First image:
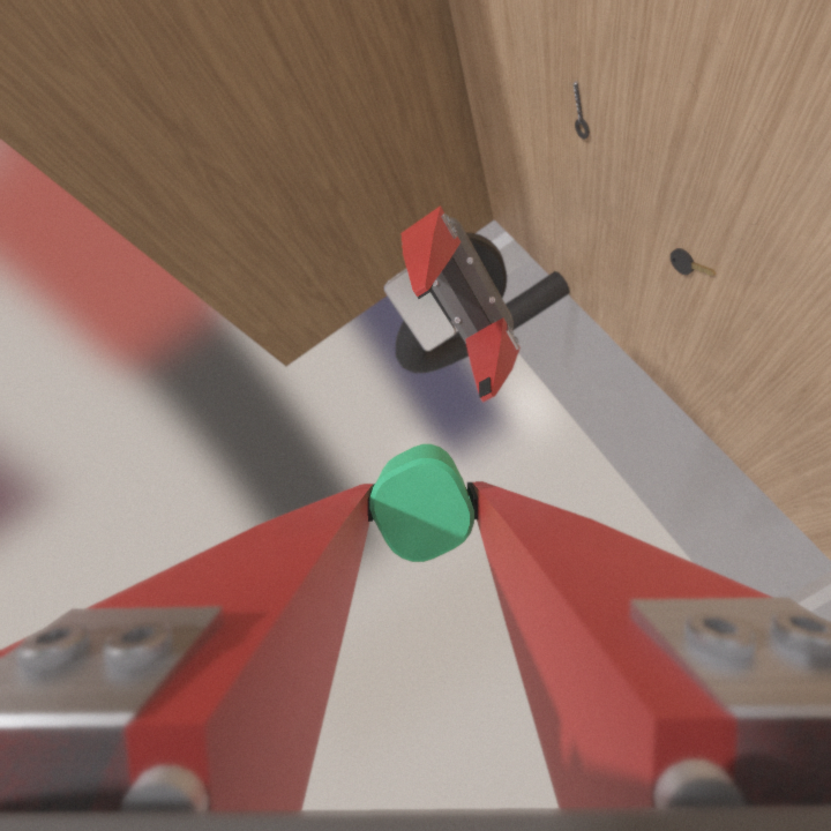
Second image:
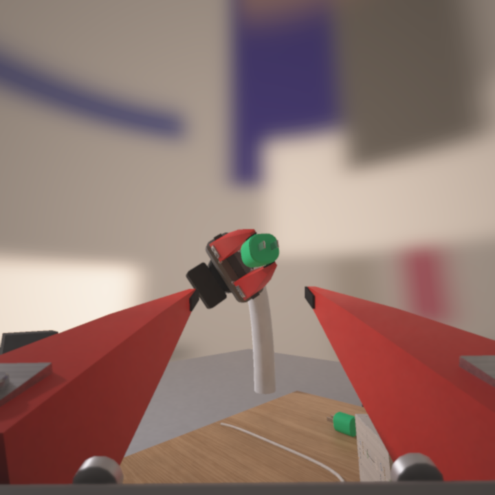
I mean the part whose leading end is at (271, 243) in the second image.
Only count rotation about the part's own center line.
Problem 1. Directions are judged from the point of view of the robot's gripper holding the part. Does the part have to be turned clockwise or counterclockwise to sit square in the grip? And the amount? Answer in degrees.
clockwise, 26°

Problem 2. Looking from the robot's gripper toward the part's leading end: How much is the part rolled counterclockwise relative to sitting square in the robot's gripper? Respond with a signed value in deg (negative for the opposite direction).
26

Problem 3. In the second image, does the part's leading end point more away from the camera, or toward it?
toward

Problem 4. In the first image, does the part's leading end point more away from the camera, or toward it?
away

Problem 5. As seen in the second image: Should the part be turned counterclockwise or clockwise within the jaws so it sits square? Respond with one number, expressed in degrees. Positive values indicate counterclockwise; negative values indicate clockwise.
26
